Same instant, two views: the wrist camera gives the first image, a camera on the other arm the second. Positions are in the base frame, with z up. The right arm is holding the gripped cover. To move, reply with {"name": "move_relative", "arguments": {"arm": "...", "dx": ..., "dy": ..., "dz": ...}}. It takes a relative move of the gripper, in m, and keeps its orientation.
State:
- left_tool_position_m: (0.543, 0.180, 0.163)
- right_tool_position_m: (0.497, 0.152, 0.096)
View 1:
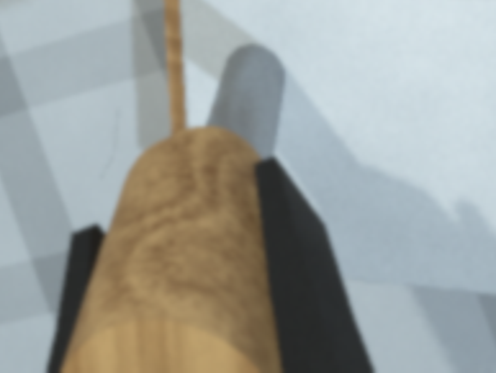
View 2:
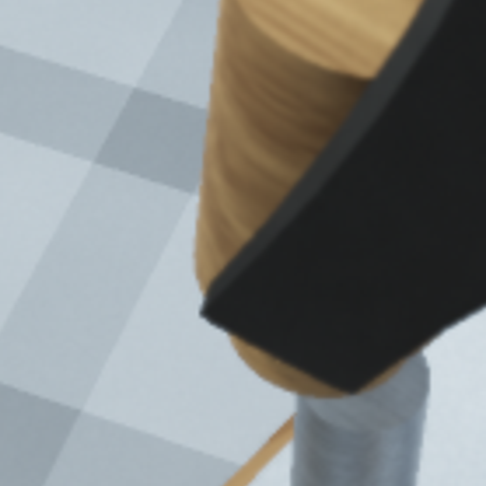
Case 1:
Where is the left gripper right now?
(0.543, 0.180, 0.163)
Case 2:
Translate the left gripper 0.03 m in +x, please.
{"name": "move_relative", "arguments": {"arm": "left", "dx": 0.030, "dy": 0.000, "dz": 0.000}}
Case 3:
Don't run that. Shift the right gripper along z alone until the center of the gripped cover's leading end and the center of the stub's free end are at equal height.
{"name": "move_relative", "arguments": {"arm": "right", "dx": 0.000, "dy": 0.000, "dz": -0.006}}
